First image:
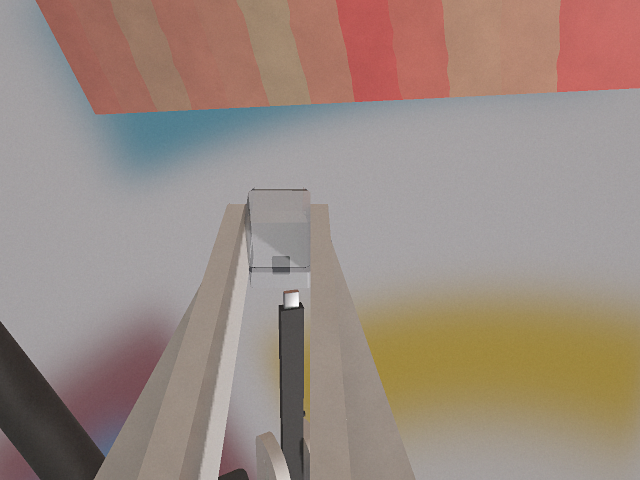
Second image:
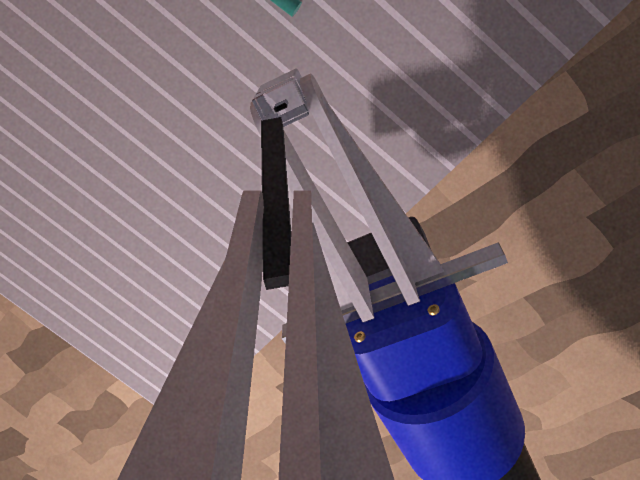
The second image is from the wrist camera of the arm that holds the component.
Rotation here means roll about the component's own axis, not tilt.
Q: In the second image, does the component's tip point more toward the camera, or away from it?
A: away
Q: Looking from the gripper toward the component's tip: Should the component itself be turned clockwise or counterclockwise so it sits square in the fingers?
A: clockwise
